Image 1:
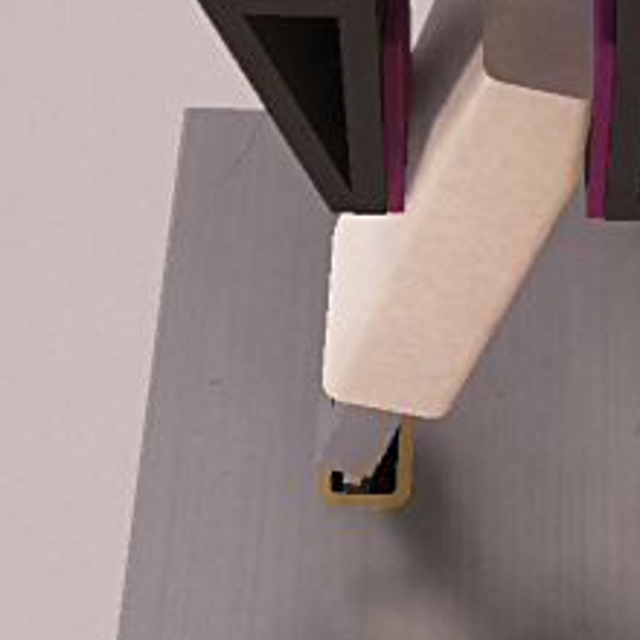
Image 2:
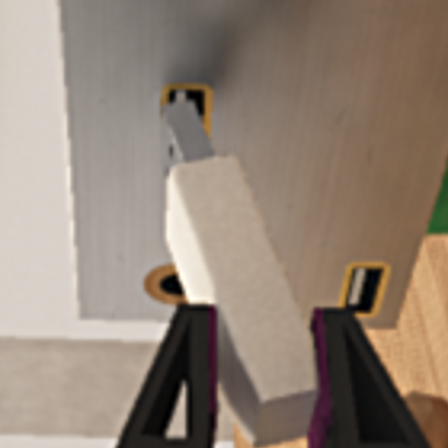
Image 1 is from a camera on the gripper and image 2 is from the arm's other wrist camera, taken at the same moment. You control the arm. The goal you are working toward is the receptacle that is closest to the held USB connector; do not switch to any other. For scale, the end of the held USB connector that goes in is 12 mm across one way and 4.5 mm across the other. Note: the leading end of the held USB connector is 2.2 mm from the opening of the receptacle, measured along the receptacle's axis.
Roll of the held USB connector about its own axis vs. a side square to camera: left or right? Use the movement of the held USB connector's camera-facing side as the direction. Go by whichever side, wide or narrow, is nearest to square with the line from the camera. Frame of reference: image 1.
right
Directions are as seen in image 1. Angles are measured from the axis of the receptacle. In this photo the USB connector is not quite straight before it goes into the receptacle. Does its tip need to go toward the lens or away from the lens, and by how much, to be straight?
Toward the lens, 4°
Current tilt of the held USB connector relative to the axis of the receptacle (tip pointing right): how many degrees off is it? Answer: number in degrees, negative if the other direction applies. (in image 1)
-16
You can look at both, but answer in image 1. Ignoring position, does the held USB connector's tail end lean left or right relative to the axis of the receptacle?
right
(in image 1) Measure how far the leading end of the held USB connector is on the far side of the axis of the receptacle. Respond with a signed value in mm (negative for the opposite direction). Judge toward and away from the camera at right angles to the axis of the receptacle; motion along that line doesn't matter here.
0.4
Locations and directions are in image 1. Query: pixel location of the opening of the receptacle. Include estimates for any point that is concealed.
x=367, y=425
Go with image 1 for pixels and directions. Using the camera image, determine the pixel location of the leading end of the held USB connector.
x=347, y=405
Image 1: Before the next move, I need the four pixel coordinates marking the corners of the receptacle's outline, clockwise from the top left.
x=339, y=358, x=403, y=359, x=396, y=495, x=329, y=493
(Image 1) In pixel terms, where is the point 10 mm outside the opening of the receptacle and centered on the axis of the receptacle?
x=362, y=349
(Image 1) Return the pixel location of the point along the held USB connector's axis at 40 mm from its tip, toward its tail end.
x=507, y=82
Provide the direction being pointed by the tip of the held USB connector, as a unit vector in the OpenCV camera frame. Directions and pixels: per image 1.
[-0.29, 0.51, 0.81]
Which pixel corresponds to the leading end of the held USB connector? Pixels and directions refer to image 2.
x=175, y=131
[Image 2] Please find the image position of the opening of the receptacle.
x=185, y=122
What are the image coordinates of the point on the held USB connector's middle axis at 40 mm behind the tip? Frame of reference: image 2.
x=267, y=372
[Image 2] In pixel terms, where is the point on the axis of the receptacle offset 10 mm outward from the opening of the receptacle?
x=185, y=174
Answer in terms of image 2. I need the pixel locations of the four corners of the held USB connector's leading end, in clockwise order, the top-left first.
x=160, y=104, x=192, y=98, x=188, y=157, x=158, y=163
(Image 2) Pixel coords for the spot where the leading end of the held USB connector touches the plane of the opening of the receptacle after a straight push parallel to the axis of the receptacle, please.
x=175, y=120
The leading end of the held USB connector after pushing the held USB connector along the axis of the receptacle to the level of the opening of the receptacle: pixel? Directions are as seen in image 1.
x=348, y=421
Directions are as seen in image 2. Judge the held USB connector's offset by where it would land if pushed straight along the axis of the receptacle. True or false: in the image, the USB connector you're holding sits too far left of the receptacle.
True
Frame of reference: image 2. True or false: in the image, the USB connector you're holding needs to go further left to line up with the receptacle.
False
